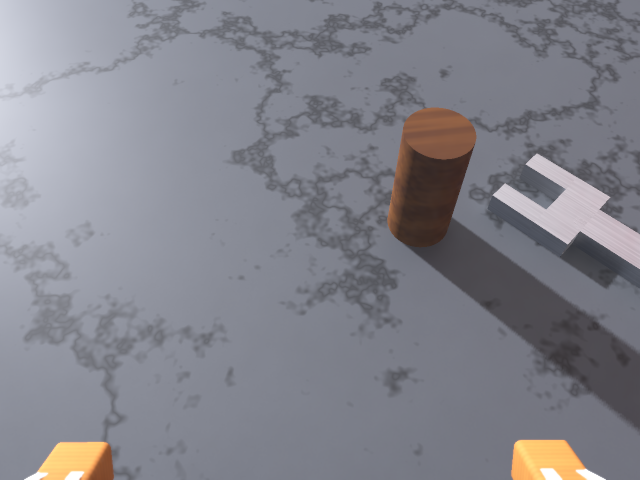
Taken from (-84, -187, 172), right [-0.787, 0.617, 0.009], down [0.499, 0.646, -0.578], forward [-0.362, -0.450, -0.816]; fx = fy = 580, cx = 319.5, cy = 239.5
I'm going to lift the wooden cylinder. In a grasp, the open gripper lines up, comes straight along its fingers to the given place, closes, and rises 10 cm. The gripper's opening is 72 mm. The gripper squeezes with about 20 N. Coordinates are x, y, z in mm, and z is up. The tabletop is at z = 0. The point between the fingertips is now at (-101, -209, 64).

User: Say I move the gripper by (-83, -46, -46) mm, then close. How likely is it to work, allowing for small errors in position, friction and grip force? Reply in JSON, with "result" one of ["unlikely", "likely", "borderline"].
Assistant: {"result": "unlikely"}

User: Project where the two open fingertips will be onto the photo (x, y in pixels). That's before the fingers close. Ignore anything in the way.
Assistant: (318, 225) and (534, 224)
